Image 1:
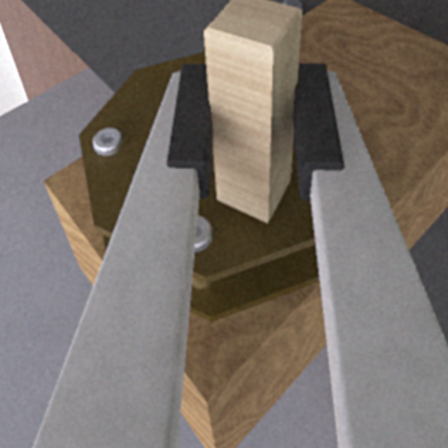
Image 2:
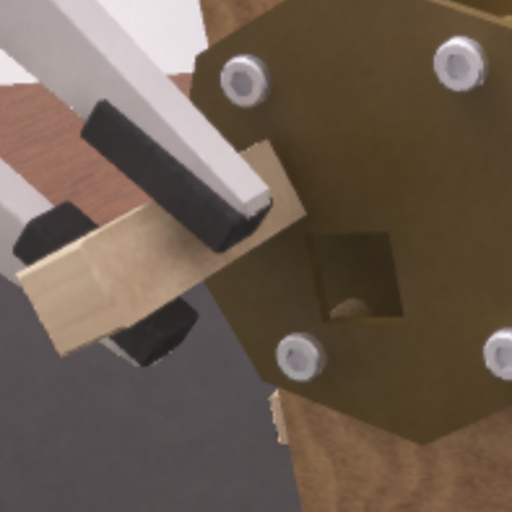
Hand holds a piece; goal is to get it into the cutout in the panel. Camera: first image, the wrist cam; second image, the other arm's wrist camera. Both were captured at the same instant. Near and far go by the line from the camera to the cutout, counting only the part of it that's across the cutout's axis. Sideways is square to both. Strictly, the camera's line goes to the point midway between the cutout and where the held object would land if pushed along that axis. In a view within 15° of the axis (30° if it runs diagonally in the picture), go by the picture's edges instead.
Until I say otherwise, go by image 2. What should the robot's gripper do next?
Twist the piece 20 deg clockwise, as seen from its tail end. Move the piece 1.7 cm toward the bottom of the picture and 0.4 cm toward the viewer. Then slide it straight in.
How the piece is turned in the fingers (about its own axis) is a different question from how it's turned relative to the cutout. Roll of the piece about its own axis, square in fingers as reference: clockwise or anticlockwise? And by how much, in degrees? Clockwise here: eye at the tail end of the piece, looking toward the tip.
Clockwise, 26 deg
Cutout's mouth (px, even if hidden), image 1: (259, 130)
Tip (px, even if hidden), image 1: (254, 191)
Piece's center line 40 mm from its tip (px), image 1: (253, 34)
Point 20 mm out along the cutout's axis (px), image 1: (259, 64)
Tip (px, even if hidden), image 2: (257, 190)
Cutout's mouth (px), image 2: (354, 278)
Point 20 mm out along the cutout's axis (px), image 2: (282, 332)
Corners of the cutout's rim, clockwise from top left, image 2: (304, 234), (388, 231), (405, 322), (322, 323)
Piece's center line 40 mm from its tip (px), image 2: (85, 292)
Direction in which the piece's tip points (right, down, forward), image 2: [0.41, -0.33, 0.85]
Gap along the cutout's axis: 0.1 cm
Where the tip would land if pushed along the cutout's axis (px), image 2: (262, 187)
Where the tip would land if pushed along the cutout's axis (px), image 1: (254, 194)
